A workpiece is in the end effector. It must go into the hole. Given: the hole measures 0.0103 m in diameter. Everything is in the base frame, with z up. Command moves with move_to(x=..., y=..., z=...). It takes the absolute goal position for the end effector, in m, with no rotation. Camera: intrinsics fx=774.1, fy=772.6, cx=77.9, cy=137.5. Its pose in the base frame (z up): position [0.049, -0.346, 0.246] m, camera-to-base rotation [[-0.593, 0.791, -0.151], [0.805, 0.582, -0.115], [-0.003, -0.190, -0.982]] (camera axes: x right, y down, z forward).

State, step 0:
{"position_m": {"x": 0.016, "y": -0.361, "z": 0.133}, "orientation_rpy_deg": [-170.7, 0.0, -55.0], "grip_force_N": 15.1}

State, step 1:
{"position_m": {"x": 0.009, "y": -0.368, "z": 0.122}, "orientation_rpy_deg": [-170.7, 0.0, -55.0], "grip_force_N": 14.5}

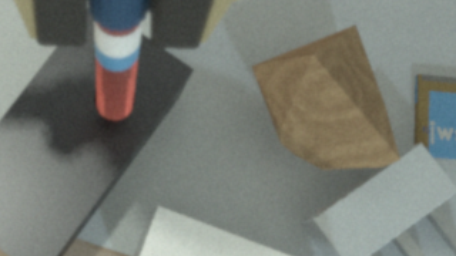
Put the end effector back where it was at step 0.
move_to(x=0.016, y=-0.361, z=0.133)
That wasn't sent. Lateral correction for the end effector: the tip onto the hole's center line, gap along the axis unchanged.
move_to(x=0.006, y=-0.370, z=0.122)
